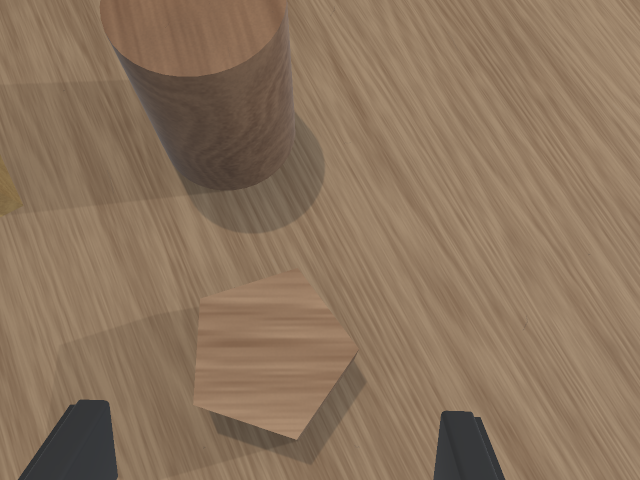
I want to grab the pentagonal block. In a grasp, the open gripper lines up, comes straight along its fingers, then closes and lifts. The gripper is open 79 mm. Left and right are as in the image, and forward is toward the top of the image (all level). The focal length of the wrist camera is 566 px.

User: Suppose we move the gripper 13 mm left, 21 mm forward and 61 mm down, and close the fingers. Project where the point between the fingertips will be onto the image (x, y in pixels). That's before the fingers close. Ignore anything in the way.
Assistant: (252, 384)

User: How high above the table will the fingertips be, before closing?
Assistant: 15 mm

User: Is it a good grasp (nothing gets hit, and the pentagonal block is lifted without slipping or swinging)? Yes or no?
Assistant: Yes

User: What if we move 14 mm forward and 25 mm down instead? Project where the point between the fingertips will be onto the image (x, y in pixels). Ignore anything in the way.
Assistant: (282, 394)

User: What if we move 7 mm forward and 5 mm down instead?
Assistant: (277, 417)

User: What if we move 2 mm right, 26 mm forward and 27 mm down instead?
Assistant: (290, 353)

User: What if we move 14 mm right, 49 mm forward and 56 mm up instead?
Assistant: (339, 158)

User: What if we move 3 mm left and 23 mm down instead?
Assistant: (269, 445)
